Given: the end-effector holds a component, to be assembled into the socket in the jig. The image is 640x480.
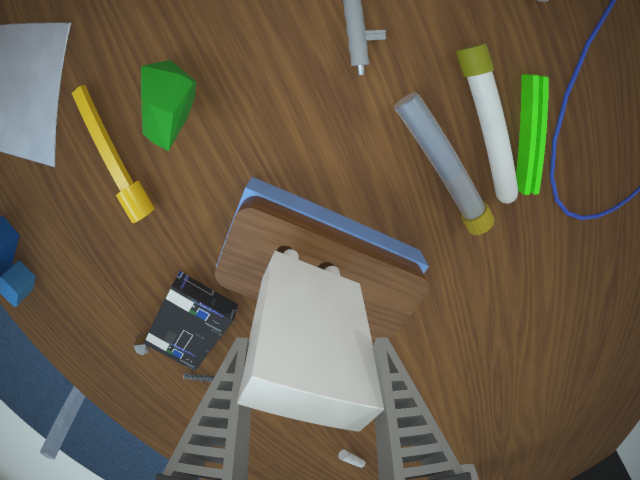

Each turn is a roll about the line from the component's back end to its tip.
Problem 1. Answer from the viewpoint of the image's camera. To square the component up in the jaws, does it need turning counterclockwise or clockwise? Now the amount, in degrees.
25 degrees counterclockwise
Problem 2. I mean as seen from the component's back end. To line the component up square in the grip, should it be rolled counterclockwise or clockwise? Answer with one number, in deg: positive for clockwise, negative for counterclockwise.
-25
